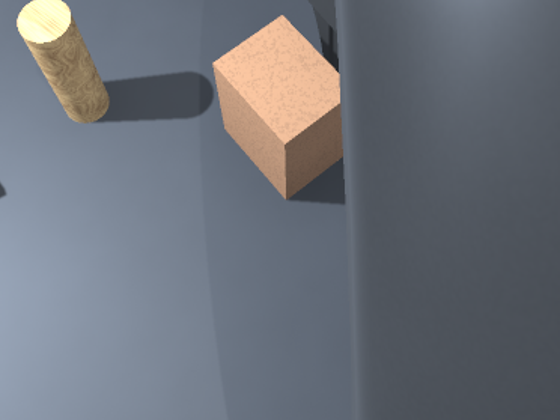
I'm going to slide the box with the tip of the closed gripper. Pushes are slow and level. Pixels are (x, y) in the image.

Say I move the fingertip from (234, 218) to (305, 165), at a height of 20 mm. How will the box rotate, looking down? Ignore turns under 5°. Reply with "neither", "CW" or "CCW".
CCW
